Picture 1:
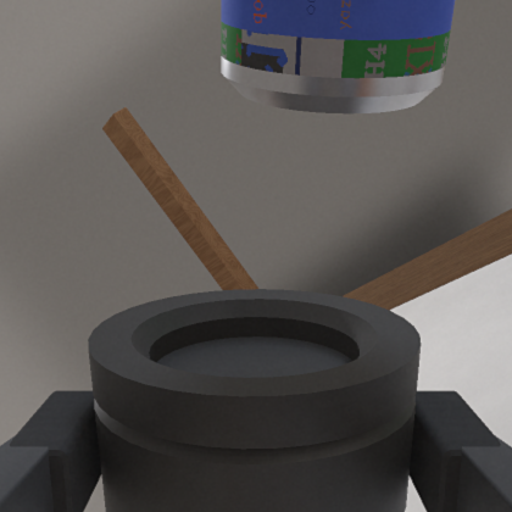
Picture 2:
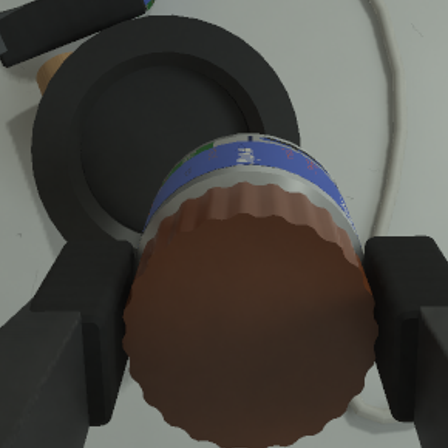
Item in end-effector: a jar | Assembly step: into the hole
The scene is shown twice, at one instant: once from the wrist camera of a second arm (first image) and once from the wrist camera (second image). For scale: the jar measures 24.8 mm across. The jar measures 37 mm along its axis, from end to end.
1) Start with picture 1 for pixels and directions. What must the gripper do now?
Swing the jar's back end 2° to the left and 9° further from the camera, pivoting on its leading end. Shift the jar 8.5 mm to the left and 6.2 mm nearer to the camera. Then push it straight in.
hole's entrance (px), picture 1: (254, 332)
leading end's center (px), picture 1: (329, 92)
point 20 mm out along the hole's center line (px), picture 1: (252, 160)
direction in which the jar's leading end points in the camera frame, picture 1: [-0.03, 0.82, 0.57]
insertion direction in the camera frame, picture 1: [0.01, 0.90, 0.44]
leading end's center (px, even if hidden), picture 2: (248, 228)
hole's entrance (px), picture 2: (168, 155)
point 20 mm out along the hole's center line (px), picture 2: (177, 173)
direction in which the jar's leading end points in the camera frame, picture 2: [0.00, -0.35, 0.94]
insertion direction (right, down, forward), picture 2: [-0.13, -0.27, 0.95]
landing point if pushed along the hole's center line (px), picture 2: (225, 195)
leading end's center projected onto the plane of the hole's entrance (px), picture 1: (322, 318)
